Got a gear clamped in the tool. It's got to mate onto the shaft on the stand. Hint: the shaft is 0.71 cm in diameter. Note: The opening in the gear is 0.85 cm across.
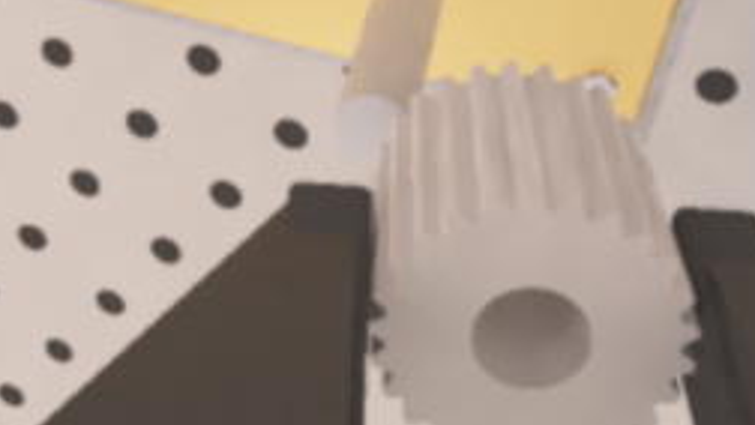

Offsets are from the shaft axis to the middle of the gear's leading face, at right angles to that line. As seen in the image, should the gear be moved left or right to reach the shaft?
Left

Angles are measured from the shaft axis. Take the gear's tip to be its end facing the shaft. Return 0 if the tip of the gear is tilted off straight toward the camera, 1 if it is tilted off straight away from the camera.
1

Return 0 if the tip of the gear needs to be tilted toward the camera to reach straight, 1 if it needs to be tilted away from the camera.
0

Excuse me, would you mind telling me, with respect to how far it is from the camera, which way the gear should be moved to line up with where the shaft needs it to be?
Nearer the camera

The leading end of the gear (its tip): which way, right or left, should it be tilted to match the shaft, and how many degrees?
Right, 7°

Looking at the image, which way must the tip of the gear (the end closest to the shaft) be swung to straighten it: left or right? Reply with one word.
right
